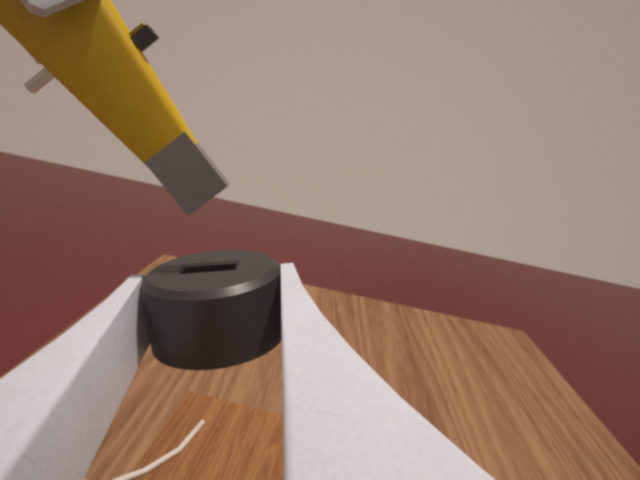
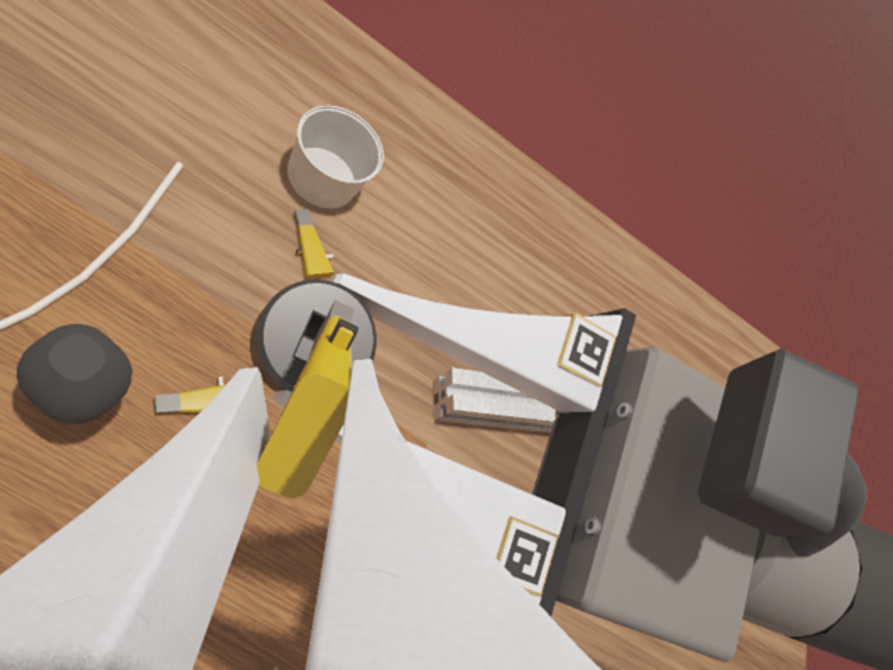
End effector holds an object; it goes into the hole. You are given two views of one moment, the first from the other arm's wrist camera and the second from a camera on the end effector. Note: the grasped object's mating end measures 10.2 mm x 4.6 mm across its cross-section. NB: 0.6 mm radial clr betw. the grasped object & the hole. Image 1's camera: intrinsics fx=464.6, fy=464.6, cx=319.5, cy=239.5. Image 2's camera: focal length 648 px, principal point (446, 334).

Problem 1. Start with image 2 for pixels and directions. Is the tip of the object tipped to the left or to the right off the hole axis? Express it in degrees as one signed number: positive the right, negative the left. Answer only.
16
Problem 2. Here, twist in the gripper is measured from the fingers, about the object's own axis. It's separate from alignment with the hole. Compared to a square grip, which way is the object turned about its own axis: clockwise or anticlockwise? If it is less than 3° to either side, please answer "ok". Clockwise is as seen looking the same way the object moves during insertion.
Clockwise
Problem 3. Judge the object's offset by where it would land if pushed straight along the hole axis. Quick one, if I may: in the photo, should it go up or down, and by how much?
Down, 1.6 mm
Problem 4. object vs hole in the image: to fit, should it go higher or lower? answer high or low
low
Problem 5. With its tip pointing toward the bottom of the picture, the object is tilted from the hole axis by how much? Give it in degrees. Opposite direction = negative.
-29
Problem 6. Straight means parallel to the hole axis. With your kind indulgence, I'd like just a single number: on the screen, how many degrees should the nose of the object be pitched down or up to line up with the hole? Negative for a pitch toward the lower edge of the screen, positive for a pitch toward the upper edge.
-29°
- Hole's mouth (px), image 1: (208, 266)
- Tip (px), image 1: (209, 200)
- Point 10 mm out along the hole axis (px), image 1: (203, 222)
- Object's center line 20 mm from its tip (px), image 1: (145, 120)
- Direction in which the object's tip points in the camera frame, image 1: [0.59, 0.78, 0.18]
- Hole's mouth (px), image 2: (315, 338)
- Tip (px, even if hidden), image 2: (334, 323)
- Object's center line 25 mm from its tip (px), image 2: (322, 366)
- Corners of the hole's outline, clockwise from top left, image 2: (314, 312), (336, 322), (317, 365), (295, 355)
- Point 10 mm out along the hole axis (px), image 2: (325, 332)
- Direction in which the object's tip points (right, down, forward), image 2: [-0.07, -0.34, 0.94]
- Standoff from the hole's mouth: 1.47 cm
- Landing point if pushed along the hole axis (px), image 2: (320, 332)
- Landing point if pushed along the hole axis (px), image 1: (217, 266)
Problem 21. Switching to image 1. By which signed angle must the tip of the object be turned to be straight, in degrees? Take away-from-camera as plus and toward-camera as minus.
+12°
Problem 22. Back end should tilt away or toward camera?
toward
